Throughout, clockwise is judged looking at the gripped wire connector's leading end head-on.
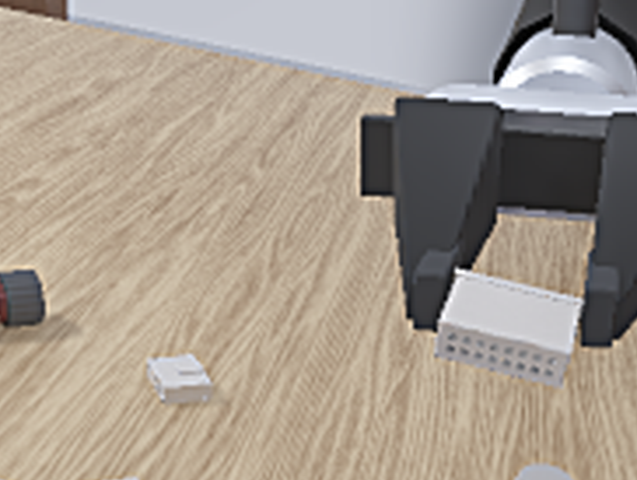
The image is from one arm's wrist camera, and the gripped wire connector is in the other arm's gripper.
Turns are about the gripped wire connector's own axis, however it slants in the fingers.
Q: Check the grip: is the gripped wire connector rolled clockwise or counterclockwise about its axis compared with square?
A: Clockwise
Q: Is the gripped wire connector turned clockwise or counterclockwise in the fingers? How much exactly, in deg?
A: Clockwise, 8°
